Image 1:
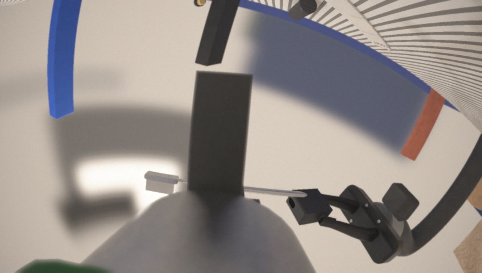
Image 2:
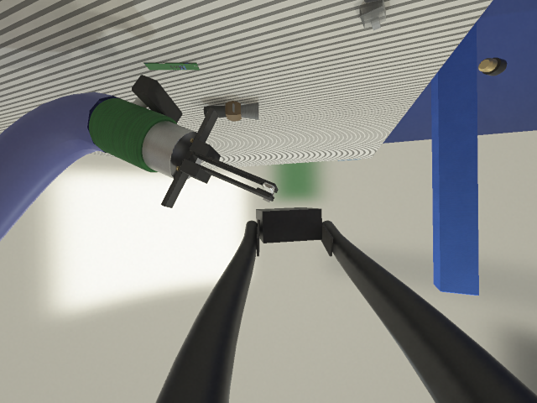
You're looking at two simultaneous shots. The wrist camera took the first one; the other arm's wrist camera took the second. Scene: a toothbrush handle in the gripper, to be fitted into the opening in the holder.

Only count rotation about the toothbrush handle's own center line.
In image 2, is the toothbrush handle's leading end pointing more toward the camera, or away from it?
toward
